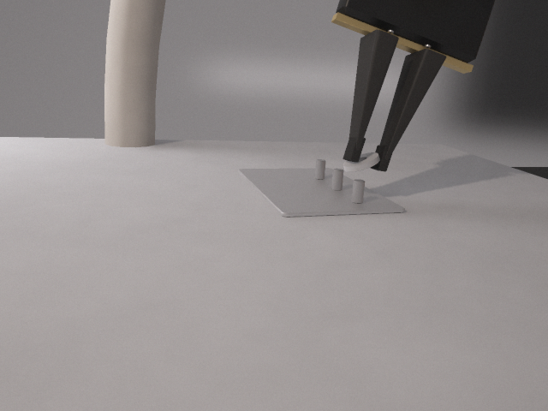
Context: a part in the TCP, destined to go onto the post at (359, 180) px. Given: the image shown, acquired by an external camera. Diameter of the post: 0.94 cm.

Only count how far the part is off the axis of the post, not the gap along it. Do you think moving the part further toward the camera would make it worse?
No
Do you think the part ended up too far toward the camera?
No
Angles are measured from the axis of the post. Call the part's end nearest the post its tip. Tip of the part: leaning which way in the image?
Right
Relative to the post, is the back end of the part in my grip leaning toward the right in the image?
No
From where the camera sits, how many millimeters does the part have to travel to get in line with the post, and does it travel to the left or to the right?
1.3 mm, to the left
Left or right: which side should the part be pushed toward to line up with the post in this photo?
left
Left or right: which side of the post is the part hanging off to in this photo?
right
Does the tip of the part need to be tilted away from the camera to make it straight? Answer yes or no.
no
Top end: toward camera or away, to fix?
away
